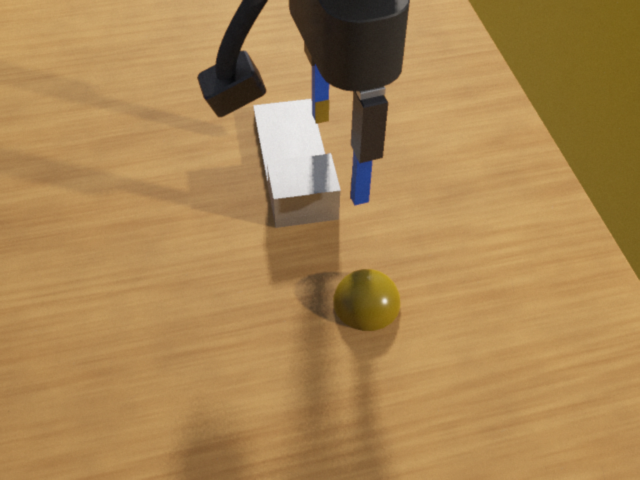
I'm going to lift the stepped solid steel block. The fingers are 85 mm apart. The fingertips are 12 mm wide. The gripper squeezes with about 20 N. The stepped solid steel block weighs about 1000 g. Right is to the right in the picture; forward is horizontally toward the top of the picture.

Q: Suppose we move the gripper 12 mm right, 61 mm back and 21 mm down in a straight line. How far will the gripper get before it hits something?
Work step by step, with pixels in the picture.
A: Path of the gripper's tip: (338, 158) to (355, 234)
Height above the table: 44 mm to 23 mm
After 28 mm, a finger hits the stepped solid steel block at (321, 154).
Answer: About 28 mm
